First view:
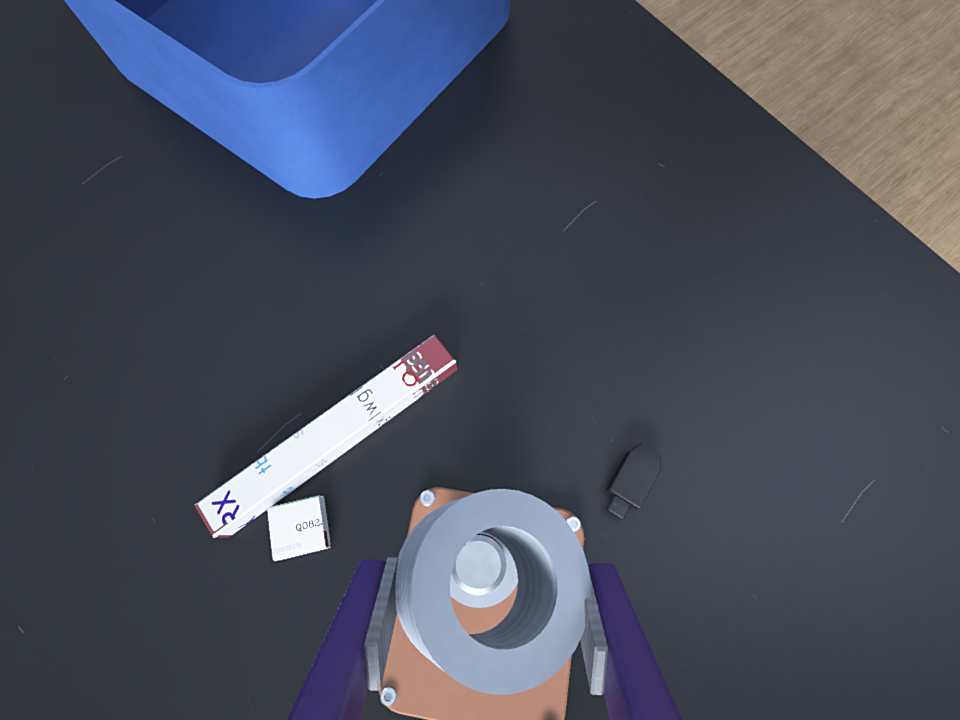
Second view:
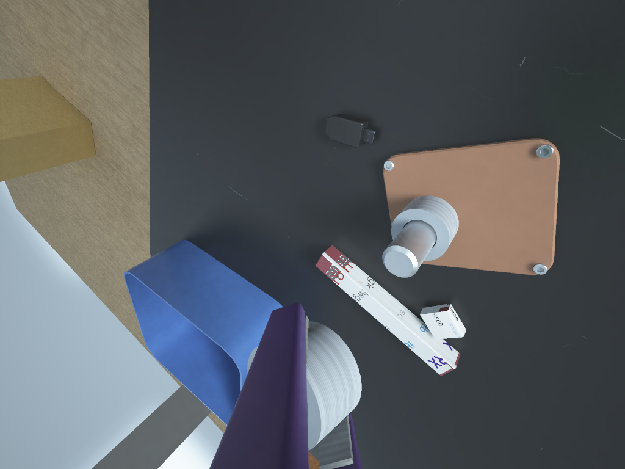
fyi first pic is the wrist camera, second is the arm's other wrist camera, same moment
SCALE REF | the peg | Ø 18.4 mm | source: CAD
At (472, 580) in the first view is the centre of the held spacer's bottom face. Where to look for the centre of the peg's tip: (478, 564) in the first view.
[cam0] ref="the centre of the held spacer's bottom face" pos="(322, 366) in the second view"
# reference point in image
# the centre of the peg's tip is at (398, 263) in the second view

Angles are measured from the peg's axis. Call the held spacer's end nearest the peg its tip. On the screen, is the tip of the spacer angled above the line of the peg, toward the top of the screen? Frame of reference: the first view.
No

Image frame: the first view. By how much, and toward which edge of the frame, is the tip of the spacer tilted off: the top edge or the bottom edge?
1.6° toward the bottom edge

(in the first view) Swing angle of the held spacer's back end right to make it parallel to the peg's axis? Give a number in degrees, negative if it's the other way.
-17.7

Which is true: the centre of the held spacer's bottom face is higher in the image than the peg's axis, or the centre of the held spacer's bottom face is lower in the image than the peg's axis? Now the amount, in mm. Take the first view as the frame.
0 mm
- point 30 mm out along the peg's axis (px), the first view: (476, 570)
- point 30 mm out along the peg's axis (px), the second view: (371, 299)
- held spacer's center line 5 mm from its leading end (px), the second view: (312, 373)
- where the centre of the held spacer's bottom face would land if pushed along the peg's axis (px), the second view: (398, 264)
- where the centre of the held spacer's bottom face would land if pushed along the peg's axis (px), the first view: (478, 564)
